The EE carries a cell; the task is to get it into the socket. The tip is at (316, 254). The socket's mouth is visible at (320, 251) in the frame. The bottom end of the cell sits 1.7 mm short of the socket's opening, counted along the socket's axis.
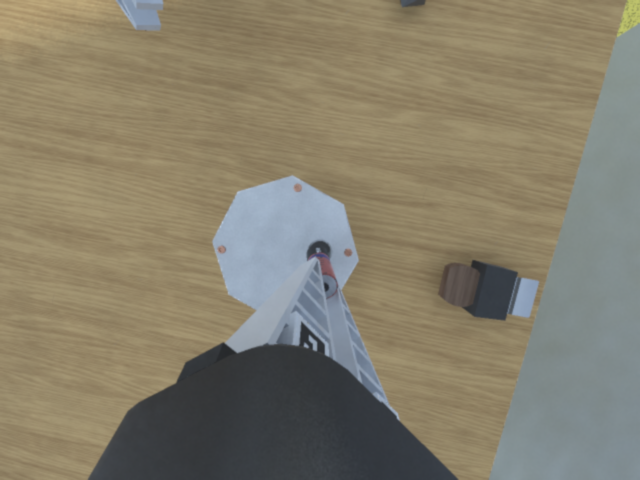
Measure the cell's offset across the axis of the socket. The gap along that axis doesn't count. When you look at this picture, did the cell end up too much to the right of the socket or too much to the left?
left
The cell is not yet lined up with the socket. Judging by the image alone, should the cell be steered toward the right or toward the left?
Toward the right
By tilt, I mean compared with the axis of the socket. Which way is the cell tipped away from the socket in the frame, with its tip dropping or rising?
rising
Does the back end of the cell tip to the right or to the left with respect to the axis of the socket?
right
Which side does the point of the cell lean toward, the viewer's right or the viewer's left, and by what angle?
The viewer's left, 8.3°
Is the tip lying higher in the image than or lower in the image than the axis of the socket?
lower
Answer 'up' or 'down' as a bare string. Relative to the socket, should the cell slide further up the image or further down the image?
up
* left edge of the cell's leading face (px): (306, 254)
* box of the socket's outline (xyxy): [309, 241, 330, 262]
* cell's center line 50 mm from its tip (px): (324, 286)
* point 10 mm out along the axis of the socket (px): (319, 253)
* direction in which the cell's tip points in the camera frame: [-0.08, -0.28, 0.96]
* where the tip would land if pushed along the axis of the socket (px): (317, 253)
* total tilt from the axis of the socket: 13.6°
